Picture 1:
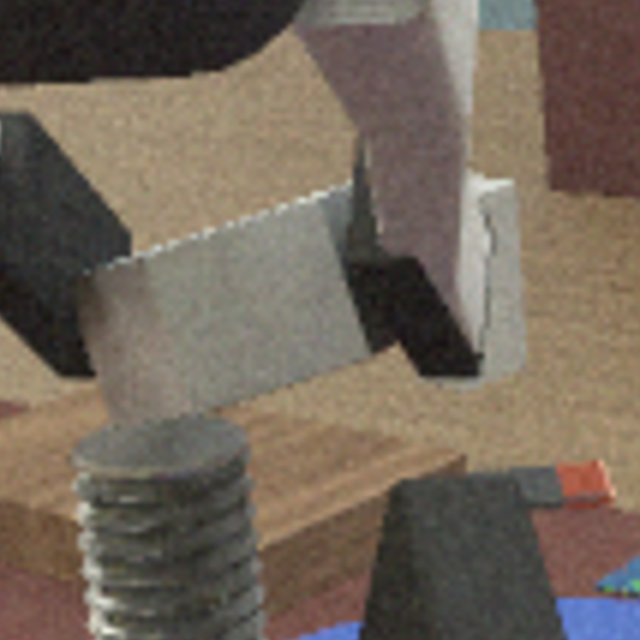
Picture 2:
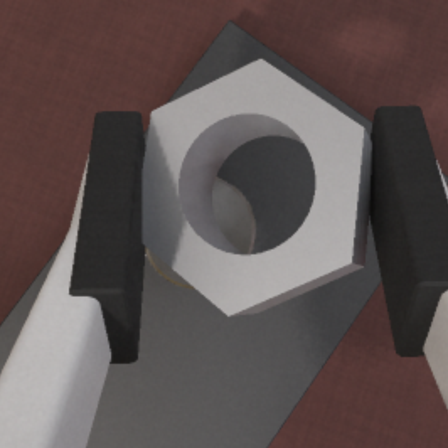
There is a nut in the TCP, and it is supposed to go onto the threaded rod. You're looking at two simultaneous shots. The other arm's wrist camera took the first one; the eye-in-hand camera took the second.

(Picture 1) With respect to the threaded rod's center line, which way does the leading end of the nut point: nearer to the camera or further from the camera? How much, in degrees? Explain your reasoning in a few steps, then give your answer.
If it were straight, the nut would be seen about 73° from end-on
It's seen about 85° from end-on
Its rear end leans 85 - 73 = 12° further from the camera, so its leading end points nearer to the camera
Final answer: nearer, 12°
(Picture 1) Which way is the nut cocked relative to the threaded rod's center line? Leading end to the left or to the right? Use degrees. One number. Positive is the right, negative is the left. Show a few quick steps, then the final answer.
Leading end at [277, 376]
20 mm back along its center line: [228, 228]
If it were straight, that would be at [262, 225]
The difference has a component of 34.2 px to the left
At about 7.84 px/mm, that's 34.2 / 7.84 = 4.4 mm
Its rear end leans asin(4.4 / 20) = 13° that way, so its leading end points to the right
Final answer: 13
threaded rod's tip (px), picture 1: [159, 440]
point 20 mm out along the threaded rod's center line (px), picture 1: [142, 290]
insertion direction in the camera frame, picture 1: [0.14, 0.95, 0.29]
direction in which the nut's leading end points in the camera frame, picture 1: [0.32, 0.95, 0.04]
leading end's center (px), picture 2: [271, 196]
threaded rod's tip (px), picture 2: [198, 231]
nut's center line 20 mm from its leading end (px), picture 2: [246, 182]
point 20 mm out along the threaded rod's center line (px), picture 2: [195, 236]
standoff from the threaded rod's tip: 6.5 mm
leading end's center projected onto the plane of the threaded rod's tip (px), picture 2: [269, 196]
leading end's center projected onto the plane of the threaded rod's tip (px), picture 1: [281, 424]
